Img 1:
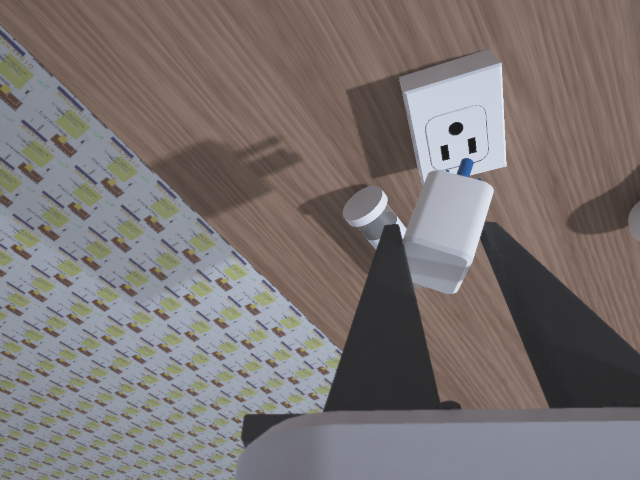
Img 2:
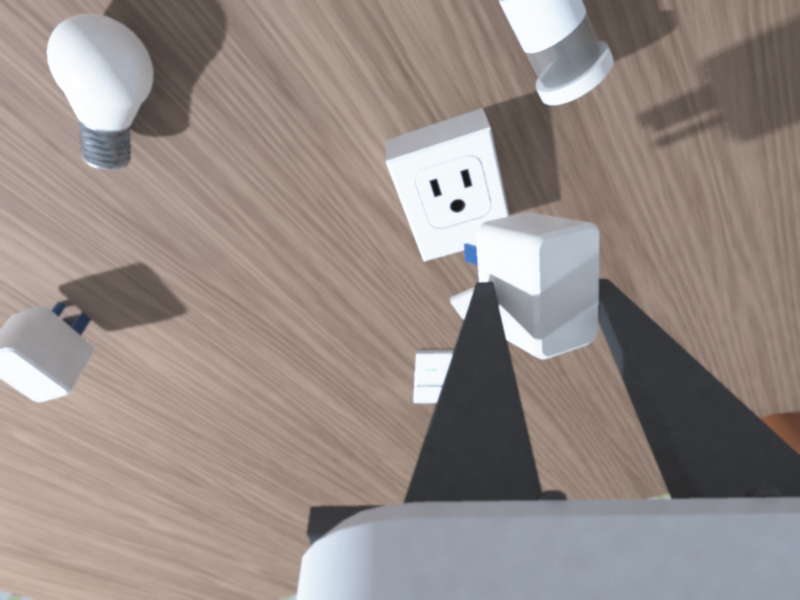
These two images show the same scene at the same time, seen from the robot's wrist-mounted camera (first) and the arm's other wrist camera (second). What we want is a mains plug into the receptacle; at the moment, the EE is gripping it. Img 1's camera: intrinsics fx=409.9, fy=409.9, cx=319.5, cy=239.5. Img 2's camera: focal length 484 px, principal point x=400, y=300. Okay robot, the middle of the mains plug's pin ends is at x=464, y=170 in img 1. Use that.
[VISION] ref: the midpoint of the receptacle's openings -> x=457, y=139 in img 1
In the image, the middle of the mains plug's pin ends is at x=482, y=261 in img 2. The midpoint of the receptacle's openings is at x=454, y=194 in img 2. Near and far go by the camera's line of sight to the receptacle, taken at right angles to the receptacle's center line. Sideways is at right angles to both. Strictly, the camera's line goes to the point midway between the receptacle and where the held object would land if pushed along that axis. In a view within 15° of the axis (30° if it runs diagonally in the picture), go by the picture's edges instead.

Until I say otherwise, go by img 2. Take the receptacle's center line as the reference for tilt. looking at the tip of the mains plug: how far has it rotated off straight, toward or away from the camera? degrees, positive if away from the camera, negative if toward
+19°
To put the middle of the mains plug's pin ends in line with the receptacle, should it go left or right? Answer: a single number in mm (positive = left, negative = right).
+4.7
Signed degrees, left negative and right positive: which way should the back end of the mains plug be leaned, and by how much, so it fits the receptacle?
-28°
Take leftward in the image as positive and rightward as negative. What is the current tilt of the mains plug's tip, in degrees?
28°
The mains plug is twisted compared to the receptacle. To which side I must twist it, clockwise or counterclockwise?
Counterclockwise
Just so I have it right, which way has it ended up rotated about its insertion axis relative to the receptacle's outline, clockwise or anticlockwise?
Clockwise
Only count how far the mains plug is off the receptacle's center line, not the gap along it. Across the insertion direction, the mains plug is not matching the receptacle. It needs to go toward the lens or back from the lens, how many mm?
Toward the lens, 7.3 mm.
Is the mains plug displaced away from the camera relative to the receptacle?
Yes
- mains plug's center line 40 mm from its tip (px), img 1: x=435, y=257
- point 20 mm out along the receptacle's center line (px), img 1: x=467, y=161
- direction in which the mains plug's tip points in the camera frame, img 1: [0.40, -0.84, 0.37]
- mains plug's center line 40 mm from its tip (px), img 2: x=557, y=289
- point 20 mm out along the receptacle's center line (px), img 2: x=459, y=221
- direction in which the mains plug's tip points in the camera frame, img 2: [-0.39, -0.27, 0.88]
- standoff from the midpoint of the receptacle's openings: 37.6 mm
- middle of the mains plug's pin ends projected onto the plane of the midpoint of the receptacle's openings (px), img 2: x=468, y=206
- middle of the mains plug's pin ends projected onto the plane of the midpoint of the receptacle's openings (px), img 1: x=445, y=128
